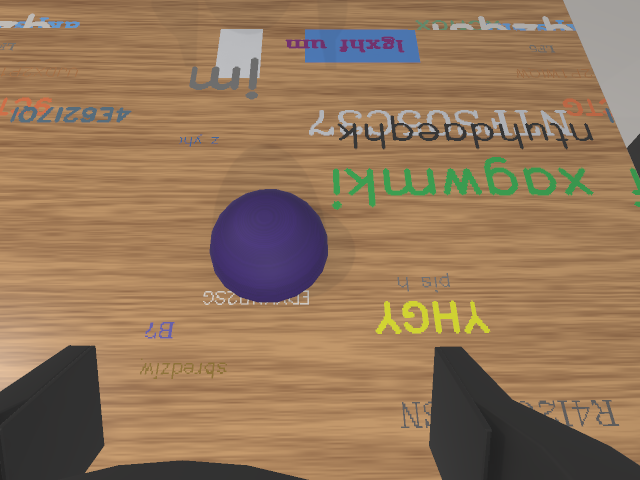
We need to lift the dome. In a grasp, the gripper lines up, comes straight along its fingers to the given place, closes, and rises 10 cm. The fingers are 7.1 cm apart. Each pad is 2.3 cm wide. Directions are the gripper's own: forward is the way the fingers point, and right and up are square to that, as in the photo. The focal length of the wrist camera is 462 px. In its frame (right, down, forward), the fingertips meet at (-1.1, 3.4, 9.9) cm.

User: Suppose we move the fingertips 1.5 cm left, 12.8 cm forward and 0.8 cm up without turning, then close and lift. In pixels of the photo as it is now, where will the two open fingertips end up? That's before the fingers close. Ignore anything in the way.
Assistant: (188, 243) and (335, 244)

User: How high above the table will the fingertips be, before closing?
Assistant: 3.1 cm

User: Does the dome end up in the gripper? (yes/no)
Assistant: no

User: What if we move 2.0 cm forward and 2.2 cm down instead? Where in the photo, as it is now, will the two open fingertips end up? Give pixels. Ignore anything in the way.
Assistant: (139, 433) and (407, 434)

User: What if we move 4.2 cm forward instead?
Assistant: (163, 324) and (397, 325)
